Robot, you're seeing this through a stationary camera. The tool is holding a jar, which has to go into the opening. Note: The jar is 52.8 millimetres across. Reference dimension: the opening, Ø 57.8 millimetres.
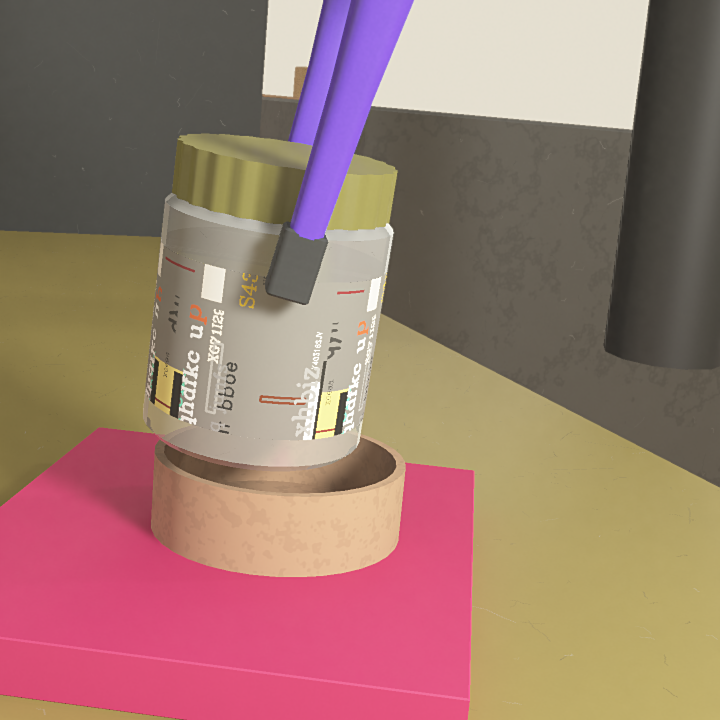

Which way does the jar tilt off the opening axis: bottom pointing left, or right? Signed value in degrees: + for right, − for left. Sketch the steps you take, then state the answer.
Bottom at (251,431)
50 mm back along its center line: (278,230)
If it were straight, that would be at (265,226)
The difference has a component of 13.1 px right
At about 4.31 px/mm, that's 13.1 / 4.31 = 3.0 mm
Its tail end leans asin(3.0 / 50) = 3° that way, so its bottom points left
So: -3
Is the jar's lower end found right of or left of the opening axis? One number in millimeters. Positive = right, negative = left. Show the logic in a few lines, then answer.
Bottom at (251,431), opening at (281,453)
Gap along the axis ≈ 6.7 mm
Pushed straight in, it lands at (249,457)
Its miss has a component of 31.4 px left
Scale that way ≈ 4.06 px/mm
Offset = 31.4 / 4.06 = 7.7 mm
So: -7.7
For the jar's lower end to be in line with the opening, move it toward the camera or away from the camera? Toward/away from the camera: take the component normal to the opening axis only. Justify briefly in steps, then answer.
Bottom at (251,431), opening at (281,453)
Gap along the axis ≈ 6.7 mm
Pushed straight in, it lands at (249,457)
Its miss has a component of 5.7 px toward the camera
Scale that way ≈ 1.23 px/mm
Offset = 5.7 / 1.23 = 4.6 mm
So: away
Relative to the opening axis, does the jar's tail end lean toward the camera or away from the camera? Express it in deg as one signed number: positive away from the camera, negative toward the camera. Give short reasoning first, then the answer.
Bottom at (251,431)
50 mm back along its center line: (278,230)
If it were straight, that would be at (265,226)
The difference has a component of 1.7 px toward the camera
At about 0.47 px/mm, that's 1.7 / 0.47 = 3.6 mm
Its tail end leans asin(3.6 / 50) = 4° that way, so its bottom points away from the camera
So: -4
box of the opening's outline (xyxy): [165, 421, 396, 493]
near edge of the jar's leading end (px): (246,469)
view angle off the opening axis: 73 deg
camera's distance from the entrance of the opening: 28.7 cm
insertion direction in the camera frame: [-0.09, 0.97, 0.22]
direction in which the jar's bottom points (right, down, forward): [-0.15, 0.95, 0.28]
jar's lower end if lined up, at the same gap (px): (283,428)
